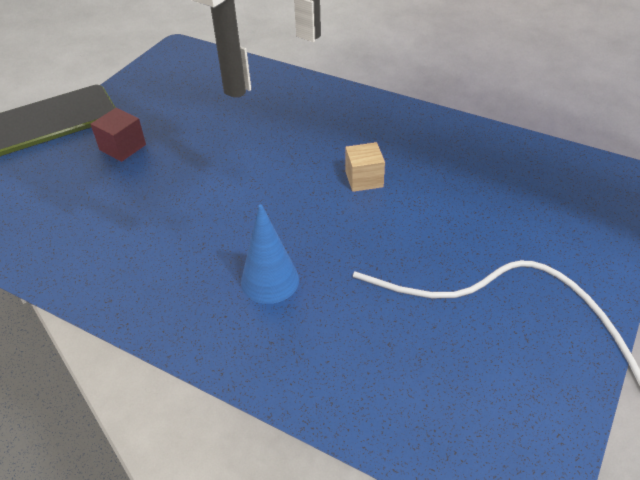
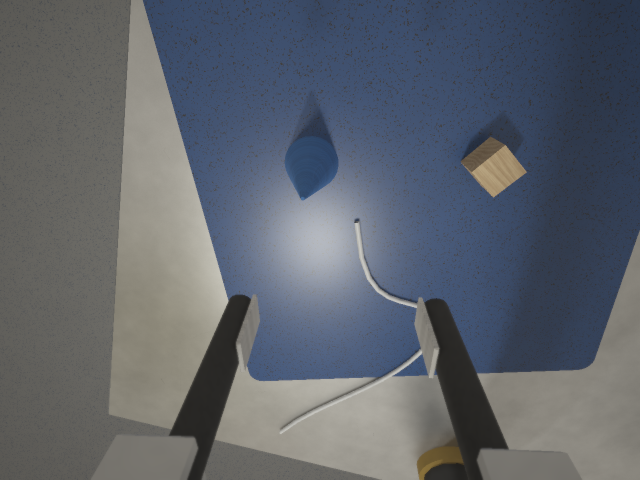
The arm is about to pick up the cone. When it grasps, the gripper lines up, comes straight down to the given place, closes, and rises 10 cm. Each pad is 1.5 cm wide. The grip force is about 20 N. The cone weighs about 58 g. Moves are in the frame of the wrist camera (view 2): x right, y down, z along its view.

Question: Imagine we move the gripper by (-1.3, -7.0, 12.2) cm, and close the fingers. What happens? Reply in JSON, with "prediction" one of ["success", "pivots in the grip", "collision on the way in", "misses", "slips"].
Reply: {"prediction": "success"}

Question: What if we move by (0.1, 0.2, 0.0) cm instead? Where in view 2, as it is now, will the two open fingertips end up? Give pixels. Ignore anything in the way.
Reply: (262, 312) and (419, 316)

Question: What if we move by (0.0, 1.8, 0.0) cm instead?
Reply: (258, 348) and (416, 352)

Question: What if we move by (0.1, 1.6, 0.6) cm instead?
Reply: (263, 338) and (414, 342)

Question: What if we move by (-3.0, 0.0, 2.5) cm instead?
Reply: (208, 298) and (343, 301)
